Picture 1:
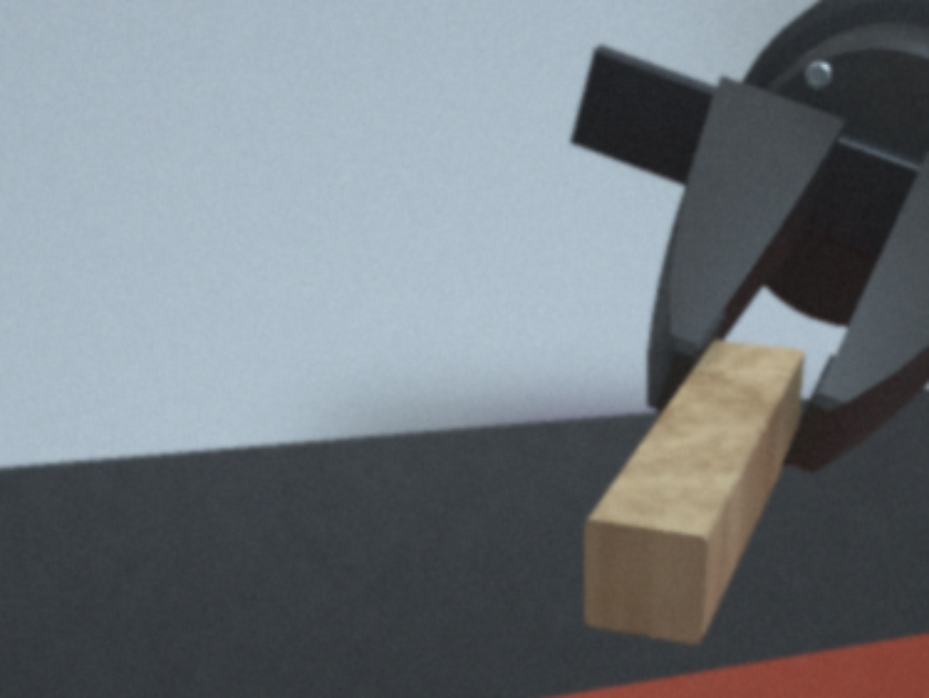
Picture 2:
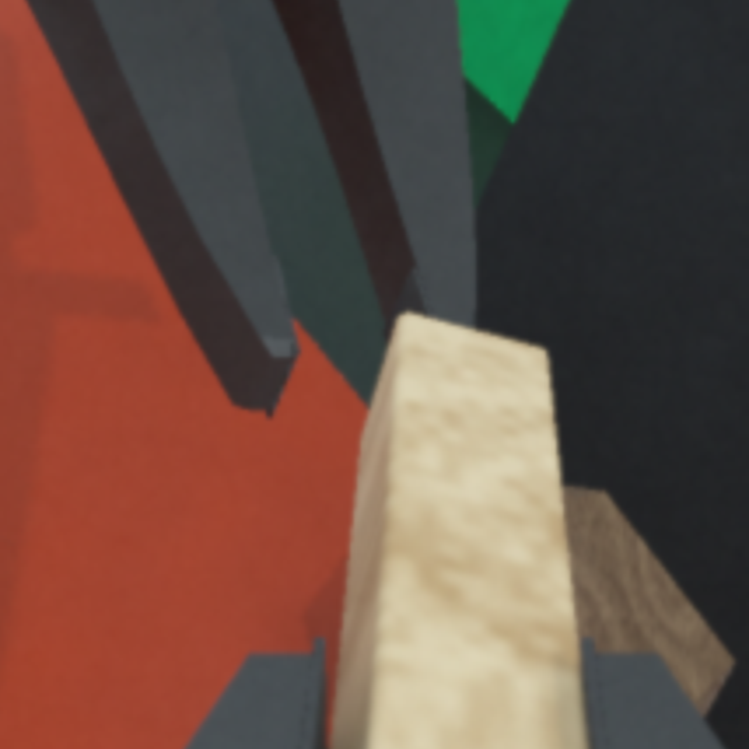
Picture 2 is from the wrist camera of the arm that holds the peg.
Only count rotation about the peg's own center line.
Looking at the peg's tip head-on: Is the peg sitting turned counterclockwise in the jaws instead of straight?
Yes
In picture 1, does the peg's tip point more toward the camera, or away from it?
Toward
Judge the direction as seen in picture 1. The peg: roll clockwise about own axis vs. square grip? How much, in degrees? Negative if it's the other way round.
-16
